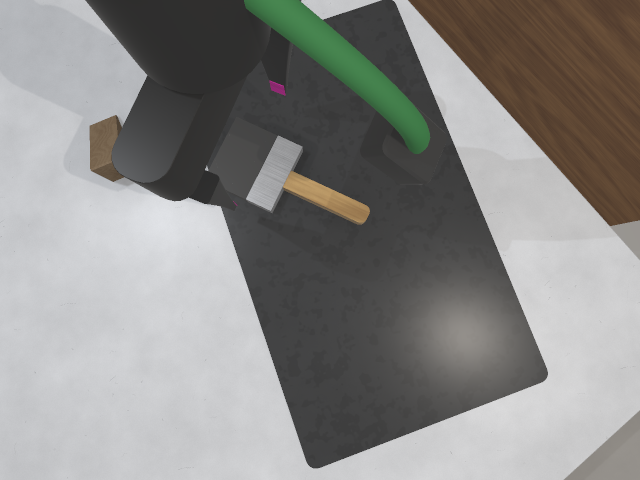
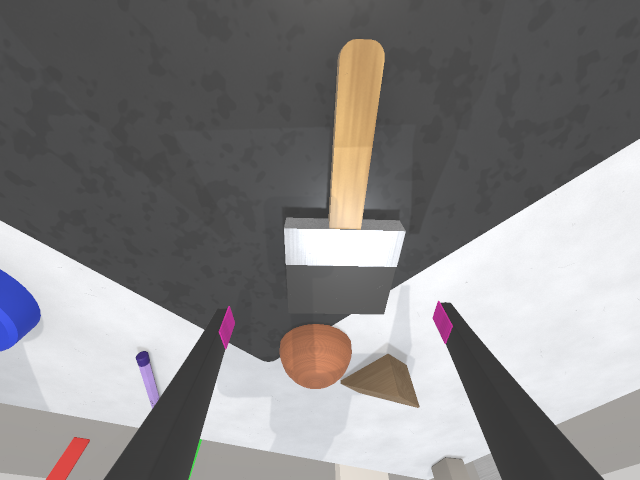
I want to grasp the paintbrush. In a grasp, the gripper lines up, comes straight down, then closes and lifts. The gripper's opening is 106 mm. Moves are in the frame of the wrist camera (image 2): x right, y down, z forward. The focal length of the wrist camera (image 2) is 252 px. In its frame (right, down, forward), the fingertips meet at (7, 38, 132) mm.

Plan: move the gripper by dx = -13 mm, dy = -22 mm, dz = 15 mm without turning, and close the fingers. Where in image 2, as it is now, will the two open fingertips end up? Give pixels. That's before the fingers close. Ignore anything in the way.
(219, 269) and (401, 264)

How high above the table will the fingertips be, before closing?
21 mm

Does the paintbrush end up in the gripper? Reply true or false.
false
